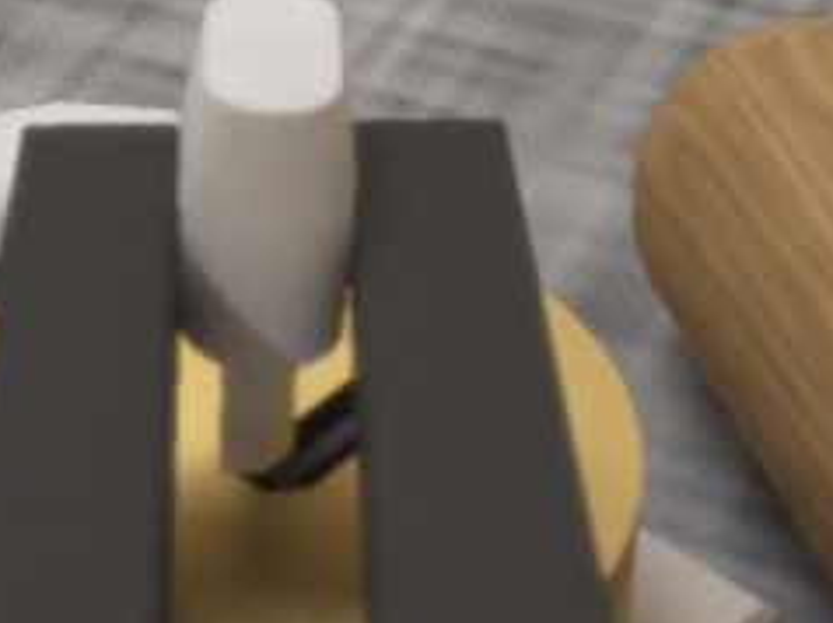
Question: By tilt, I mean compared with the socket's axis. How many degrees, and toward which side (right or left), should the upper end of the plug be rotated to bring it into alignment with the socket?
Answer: 4° to the left

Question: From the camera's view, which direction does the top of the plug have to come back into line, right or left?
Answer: Left

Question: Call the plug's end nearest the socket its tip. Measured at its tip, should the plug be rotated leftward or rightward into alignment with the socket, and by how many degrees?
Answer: Rightward, 4°

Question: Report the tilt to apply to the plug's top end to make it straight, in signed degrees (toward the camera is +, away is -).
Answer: +3°

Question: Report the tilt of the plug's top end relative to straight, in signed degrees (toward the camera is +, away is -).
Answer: -3°

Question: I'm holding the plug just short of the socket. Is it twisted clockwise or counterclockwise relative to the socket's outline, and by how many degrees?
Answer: Counterclockwise, 44 degrees.

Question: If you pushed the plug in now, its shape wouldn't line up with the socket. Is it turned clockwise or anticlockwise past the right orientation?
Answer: It's turned anticlockwise past it.

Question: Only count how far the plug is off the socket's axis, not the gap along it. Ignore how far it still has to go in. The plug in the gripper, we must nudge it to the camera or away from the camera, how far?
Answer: Away from the camera, 2.5 mm.

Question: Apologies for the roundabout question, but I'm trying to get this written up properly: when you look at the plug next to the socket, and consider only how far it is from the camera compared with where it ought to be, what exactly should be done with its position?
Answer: Move it farther from the camera

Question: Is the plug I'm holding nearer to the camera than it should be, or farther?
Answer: It's nearer than it should be.

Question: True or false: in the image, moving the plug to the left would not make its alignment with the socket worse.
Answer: False
